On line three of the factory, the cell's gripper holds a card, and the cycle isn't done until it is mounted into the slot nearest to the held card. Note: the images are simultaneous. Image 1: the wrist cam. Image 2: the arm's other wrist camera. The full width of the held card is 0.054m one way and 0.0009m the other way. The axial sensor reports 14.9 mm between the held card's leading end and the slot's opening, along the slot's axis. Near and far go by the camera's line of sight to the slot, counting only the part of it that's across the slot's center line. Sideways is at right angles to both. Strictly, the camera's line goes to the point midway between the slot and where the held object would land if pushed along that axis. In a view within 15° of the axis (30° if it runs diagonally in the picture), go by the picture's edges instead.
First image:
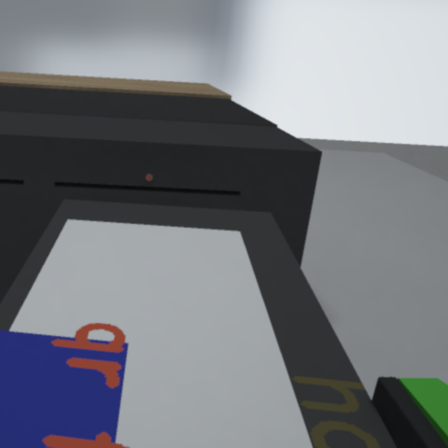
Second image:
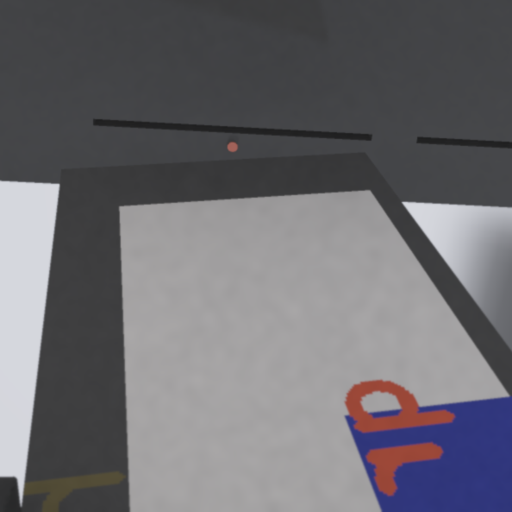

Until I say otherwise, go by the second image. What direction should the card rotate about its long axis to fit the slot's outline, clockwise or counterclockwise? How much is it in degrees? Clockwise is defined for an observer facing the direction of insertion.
Clockwise, 2°

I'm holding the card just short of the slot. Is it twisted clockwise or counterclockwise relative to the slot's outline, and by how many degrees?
Counterclockwise, 2 degrees.

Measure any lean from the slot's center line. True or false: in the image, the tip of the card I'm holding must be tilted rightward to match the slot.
True

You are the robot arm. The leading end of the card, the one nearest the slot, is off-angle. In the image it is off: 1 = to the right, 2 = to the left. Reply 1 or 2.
2
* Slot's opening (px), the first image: (148, 188)
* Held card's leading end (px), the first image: (164, 207)
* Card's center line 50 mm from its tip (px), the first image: (161, 305)
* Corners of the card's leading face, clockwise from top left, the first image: (69, 199), (265, 211), (264, 215), (69, 202)
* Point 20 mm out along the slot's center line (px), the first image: (157, 213)
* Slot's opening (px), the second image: (233, 129)
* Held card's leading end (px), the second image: (218, 162)
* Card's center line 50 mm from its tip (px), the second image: (275, 345)
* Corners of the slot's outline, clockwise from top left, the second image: (97, 119), (367, 133), (366, 140), (98, 125)
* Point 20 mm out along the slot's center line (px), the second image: (232, 175)
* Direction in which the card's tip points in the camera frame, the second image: [-0.17, -0.45, 0.88]
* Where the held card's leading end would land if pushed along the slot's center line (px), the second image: (220, 129)
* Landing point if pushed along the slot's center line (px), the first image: (156, 189)

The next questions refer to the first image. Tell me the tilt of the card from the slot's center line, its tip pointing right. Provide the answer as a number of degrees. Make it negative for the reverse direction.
8

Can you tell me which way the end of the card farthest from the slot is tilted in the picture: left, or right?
Left
